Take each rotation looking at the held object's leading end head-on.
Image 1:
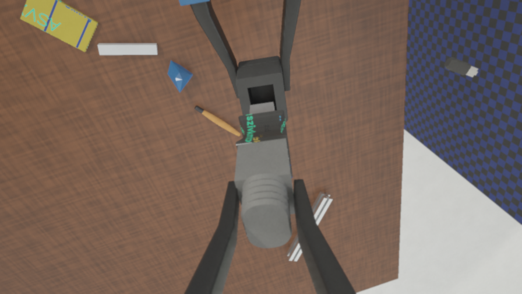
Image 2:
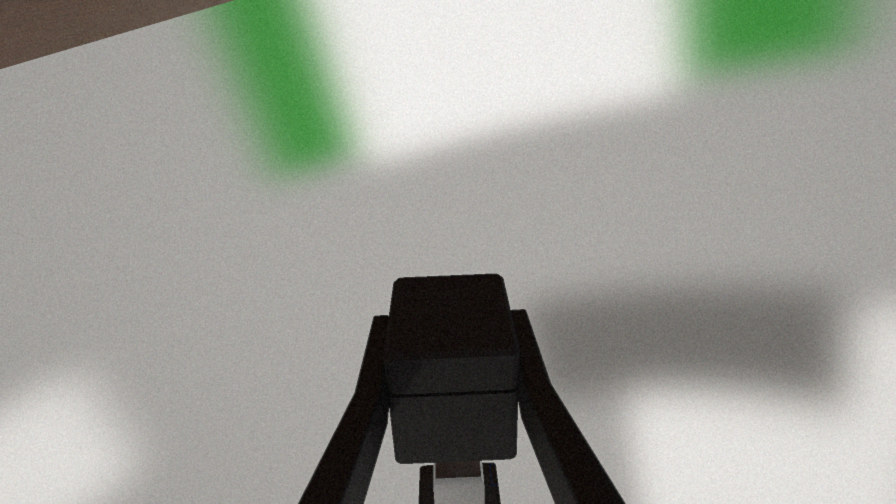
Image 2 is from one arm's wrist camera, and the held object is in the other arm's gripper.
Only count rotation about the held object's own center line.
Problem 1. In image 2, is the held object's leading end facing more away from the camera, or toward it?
toward
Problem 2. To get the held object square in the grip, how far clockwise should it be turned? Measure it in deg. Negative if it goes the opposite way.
-7
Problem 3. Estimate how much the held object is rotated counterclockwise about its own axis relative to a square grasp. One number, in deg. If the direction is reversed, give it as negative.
-7
